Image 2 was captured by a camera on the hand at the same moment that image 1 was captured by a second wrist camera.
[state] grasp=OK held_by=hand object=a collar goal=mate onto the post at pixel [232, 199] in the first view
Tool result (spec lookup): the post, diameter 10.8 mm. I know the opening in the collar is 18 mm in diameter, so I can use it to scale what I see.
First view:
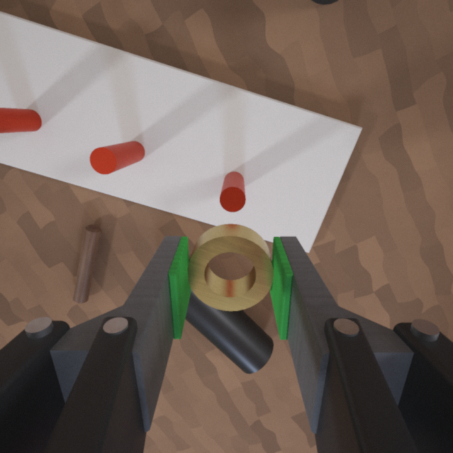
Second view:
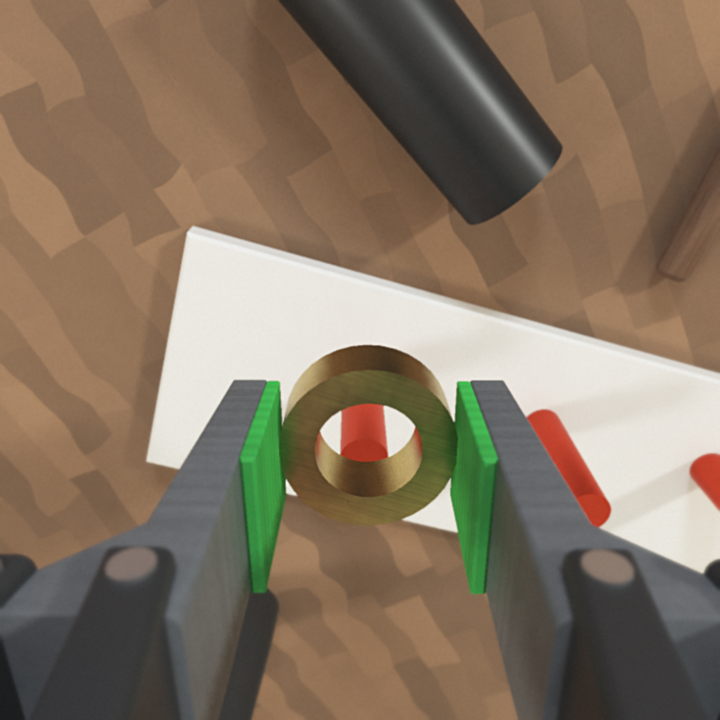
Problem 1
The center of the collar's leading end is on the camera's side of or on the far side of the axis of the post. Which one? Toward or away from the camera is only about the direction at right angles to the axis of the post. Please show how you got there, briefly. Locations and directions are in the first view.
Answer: The first view: leading end at (230,259), post at (232,199)
The second view: leading end at (367,419), post at (364,459)
Let g be the gap along the axis, d the offset away from the first view's camera, and s the offset to the right in the first view
s ≈ 0.8 mm
In the first view it looks 22.8 mm out along the axis: 0.25 g + 0.97 d - 0.01 s = 22.8
In the second view it looks -7.2 mm out along the axis: 0.56 g - 0.82 d - 0.07 s = -7.2
Solving: g = 15.7 mm, d = 19.5 mm
=> Far side
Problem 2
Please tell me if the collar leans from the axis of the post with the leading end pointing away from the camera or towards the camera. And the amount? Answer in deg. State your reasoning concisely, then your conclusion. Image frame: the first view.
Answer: Leading end at (230,259)
10 mm back along its center line: (230,273)
If it were straight, that would be at (230,272)
The difference has a component of 1.1 px away from the camera
At about 2.55 px/mm, that's 1.1 / 2.55 = 0.4 mm
Its tail end leans asin(0.4 / 10) = 2° that way, so its leading end points towards the camera
=> Towards, 2 degrees
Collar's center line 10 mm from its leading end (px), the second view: (368,447)
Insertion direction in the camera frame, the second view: [-0.01, -0.43, 0.90]
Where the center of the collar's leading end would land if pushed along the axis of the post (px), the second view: (365,380)
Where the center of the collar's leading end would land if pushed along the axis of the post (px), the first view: (231,243)
